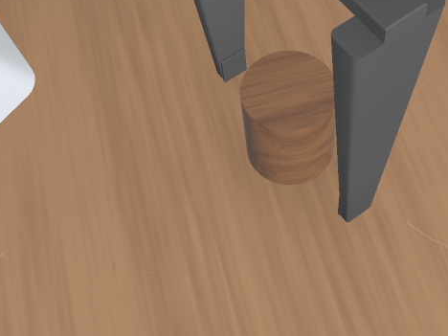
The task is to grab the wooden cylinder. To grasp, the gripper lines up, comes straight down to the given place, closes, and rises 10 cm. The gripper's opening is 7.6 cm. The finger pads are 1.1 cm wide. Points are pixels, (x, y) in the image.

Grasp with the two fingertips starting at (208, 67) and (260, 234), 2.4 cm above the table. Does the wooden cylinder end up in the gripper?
No.
